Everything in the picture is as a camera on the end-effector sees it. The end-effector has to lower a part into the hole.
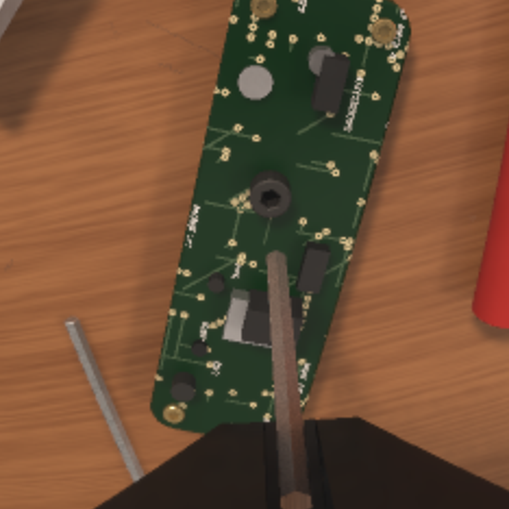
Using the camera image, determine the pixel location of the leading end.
[276, 259]

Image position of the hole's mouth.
[270, 199]

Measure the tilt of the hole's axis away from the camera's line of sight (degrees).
24

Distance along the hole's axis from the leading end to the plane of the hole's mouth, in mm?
20.1 mm

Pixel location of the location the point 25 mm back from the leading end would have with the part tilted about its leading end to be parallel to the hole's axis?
[279, 342]

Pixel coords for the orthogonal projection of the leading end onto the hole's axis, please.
[271, 248]

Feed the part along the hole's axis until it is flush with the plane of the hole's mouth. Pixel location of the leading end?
[274, 209]

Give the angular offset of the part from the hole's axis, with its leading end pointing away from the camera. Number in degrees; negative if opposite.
0

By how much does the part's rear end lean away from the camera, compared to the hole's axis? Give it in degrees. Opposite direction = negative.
0

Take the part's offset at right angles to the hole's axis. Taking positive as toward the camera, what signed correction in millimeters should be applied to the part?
+2.0 mm

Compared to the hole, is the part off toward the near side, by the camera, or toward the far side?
Toward the far side, 2.0 mm.

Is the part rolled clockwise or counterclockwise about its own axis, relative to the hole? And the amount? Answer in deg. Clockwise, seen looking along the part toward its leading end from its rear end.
Hard to tell from this view: probably between 5 degrees clockwise and 25 degrees counterclockwise. A closer look or another angle would help.

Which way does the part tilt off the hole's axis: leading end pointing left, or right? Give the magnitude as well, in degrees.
1 degree left
